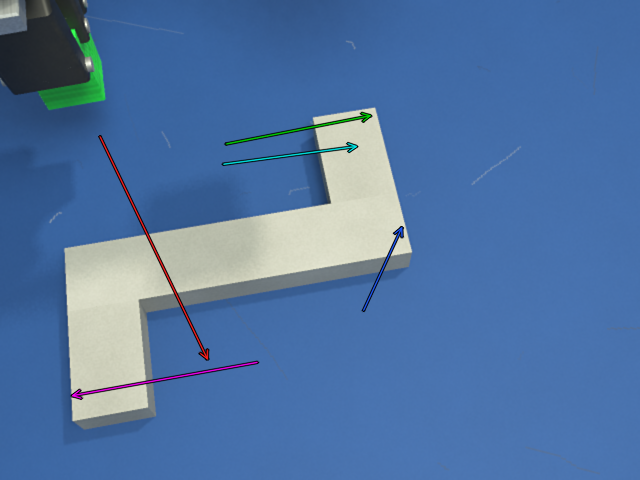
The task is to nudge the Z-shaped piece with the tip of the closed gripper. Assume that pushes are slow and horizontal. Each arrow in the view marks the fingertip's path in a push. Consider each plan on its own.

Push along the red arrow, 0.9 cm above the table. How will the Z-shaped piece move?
It slides, and turns counterclockwise by about 40° (seen from above).

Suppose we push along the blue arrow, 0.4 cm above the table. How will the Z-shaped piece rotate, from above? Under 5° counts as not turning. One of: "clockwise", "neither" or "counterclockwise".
counterclockwise

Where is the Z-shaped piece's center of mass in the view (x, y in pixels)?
(239, 257)
